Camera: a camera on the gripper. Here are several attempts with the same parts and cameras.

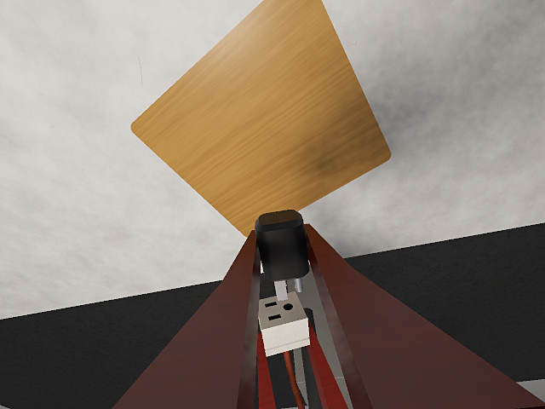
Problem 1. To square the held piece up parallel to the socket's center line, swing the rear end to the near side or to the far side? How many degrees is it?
0 degrees
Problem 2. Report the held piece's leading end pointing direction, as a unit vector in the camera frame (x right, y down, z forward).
[0.16, 0.93, 0.32]
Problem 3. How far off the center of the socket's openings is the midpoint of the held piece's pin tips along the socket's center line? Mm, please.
19.5 mm

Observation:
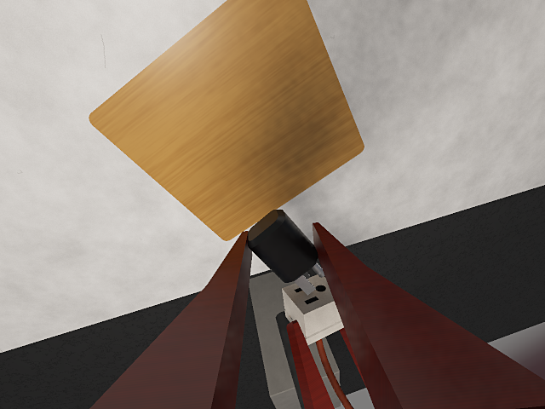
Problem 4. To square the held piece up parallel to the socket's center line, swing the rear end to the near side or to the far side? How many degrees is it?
Far side, 9 degrees
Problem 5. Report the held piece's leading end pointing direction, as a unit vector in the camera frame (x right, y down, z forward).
[0.64, 0.71, 0.31]
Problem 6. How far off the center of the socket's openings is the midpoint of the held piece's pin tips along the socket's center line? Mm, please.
6.7 mm

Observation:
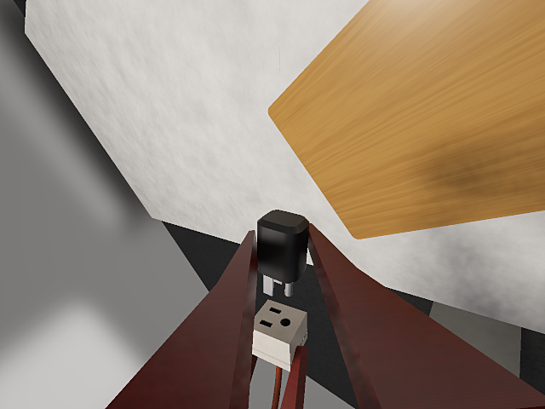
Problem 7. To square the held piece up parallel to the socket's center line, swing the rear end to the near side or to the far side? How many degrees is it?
Far side, 2 degrees
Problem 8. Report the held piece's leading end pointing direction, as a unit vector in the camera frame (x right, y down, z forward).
[-0.02, 0.93, 0.37]
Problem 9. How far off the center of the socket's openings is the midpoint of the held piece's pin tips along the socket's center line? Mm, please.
20.8 mm

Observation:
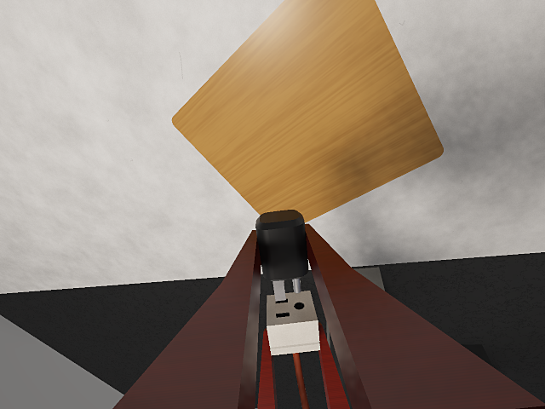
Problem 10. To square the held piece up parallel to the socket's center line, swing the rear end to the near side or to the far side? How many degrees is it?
0 degrees
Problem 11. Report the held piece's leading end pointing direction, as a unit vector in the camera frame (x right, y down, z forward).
[0.12, 0.95, 0.30]
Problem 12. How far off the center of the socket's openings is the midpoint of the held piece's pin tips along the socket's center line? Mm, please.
10.9 mm

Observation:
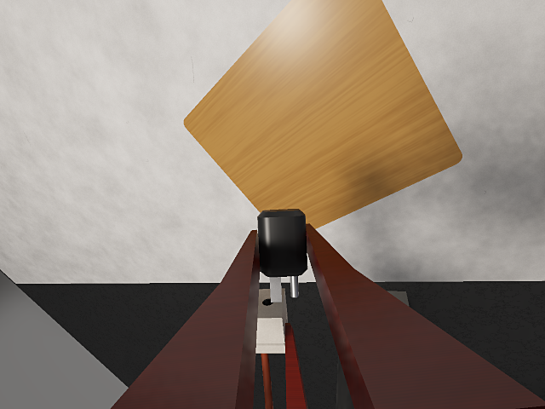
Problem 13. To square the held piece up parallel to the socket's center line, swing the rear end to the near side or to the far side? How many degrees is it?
Near side, 10 degrees
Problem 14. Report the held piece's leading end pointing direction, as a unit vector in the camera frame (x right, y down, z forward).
[0.05, 1.00, 0.04]
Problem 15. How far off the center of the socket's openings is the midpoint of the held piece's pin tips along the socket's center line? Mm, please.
2.0 mm

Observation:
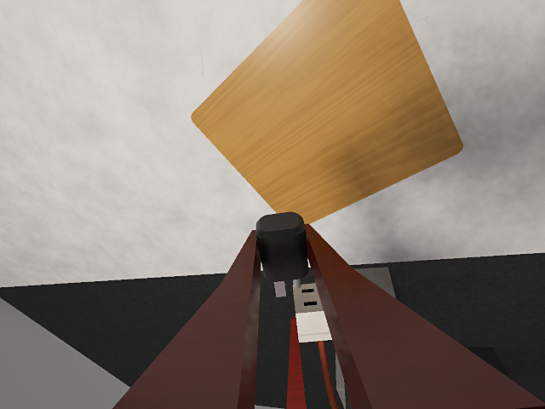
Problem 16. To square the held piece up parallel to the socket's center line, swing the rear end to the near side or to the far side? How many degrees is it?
Far side, 11 degrees
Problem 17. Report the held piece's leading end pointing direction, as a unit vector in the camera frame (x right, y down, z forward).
[0.13, 0.87, 0.47]
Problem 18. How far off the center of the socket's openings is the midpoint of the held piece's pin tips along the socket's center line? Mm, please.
8.0 mm
